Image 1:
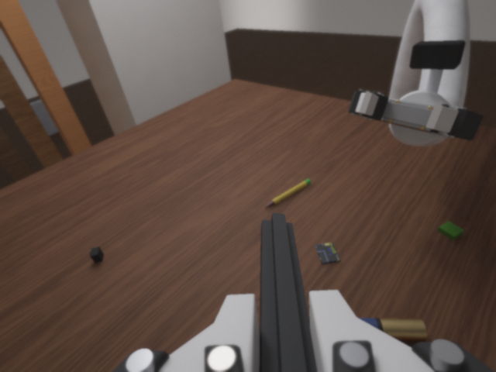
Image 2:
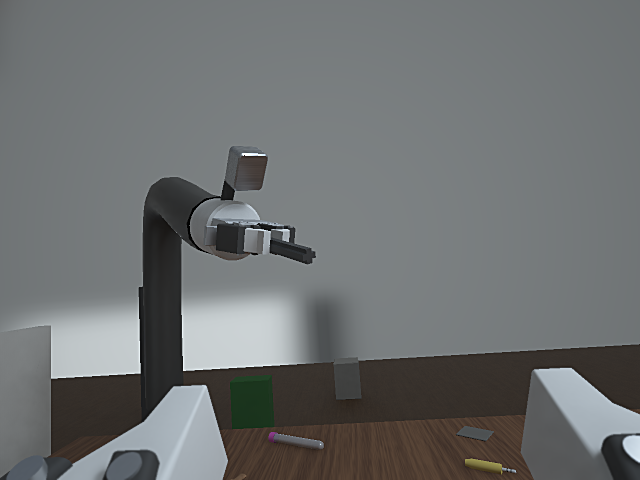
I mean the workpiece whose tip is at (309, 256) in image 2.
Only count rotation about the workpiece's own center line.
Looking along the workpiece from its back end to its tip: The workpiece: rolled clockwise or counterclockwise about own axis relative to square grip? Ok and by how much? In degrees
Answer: Clockwise, 12°
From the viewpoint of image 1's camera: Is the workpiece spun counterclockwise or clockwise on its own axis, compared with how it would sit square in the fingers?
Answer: Clockwise
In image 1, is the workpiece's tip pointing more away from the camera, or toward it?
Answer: Away
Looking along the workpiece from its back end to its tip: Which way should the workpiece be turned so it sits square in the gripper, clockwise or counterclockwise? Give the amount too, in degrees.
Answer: Counterclockwise, 12°
